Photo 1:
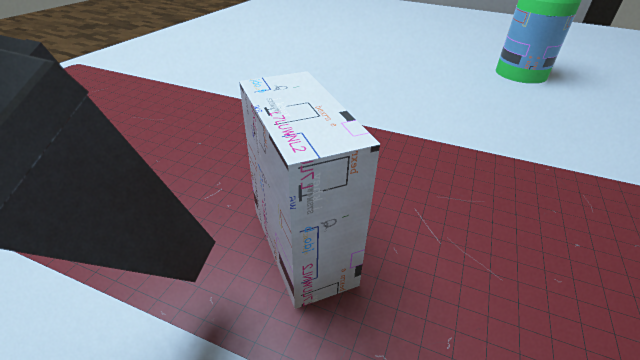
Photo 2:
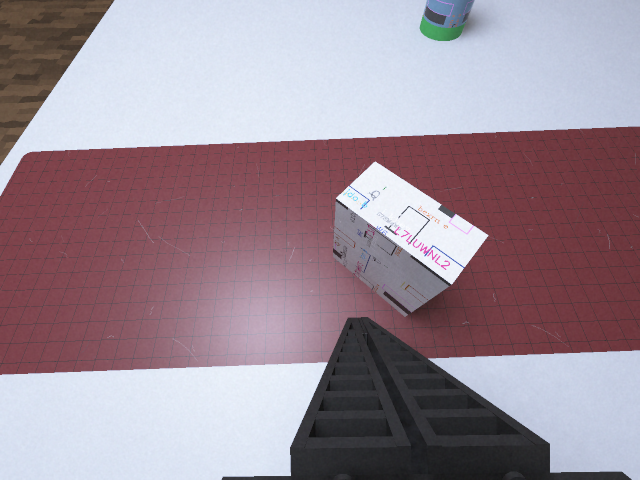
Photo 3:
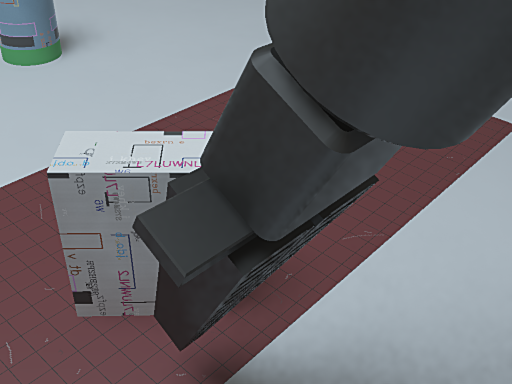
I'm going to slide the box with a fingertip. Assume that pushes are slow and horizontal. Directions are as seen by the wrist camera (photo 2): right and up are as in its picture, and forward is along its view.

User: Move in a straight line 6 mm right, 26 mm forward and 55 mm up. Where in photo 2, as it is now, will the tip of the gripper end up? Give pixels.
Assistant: [361, 240]

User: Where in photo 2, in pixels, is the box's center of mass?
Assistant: [391, 248]

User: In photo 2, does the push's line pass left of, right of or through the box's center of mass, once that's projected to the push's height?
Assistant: Left of it

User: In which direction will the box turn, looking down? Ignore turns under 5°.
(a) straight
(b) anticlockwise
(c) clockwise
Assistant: c

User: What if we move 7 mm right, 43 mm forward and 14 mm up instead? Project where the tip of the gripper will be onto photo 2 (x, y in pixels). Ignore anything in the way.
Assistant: [358, 295]

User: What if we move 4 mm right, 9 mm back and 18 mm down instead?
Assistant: [366, 368]

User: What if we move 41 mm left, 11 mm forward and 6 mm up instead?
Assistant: [292, 316]

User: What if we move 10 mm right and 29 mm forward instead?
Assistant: [366, 318]

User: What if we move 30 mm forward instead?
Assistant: [352, 318]
